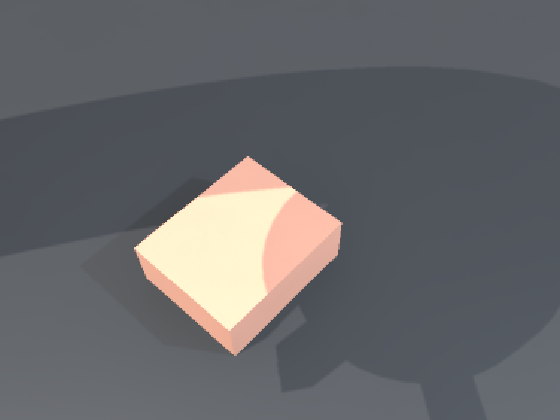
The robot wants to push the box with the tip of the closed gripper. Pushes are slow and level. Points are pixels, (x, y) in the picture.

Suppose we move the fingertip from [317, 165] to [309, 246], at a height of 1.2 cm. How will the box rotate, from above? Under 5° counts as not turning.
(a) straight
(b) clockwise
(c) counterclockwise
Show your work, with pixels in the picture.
In the picture, it goes mostly down.
The center of mass is at [241, 251].
The push's line passes right of the center of mass.
Pushing down, right of the center of mass, turns it clockwise.
Answer: b
